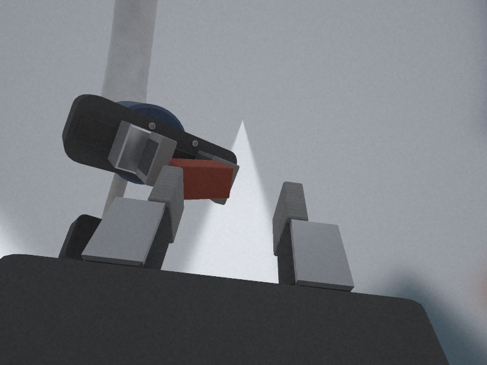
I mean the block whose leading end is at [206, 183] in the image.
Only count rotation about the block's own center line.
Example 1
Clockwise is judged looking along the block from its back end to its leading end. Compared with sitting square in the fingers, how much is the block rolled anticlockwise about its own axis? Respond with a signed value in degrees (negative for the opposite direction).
-15

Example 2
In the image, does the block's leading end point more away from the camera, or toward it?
toward
